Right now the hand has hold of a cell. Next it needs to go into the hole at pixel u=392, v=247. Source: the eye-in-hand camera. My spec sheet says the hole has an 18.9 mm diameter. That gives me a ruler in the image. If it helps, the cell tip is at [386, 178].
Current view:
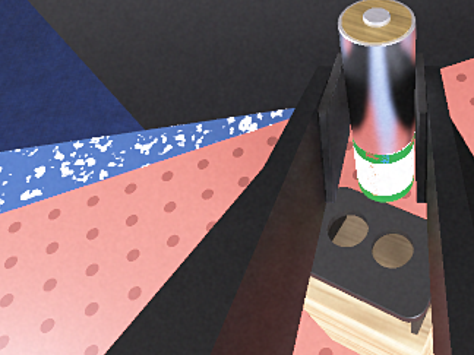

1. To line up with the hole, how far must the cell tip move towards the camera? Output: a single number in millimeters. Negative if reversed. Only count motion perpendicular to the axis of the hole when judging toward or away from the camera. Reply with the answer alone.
-9.9
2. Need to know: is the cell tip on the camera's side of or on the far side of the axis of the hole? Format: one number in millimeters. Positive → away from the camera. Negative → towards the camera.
-9.9
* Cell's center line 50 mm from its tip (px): [379, 67]
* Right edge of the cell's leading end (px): [413, 177]
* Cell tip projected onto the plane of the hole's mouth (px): [390, 269]
